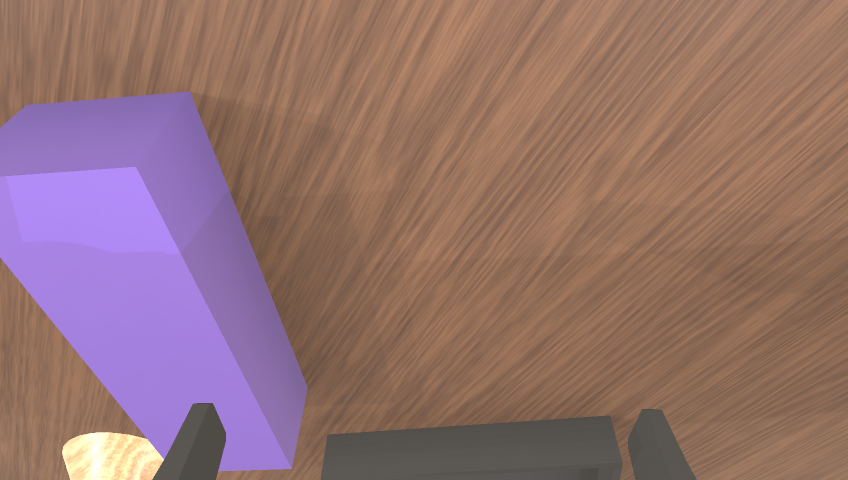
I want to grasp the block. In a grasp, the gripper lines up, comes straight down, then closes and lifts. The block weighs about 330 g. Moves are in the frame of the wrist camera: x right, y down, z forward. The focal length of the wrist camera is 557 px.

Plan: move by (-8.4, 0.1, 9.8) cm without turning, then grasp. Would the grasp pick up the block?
Yes

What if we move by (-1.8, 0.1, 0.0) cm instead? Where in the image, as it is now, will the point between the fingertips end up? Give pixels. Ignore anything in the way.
(340, 424)

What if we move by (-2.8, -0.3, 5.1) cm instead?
(333, 357)

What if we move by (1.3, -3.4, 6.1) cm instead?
(466, 253)

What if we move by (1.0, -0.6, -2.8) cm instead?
(489, 441)
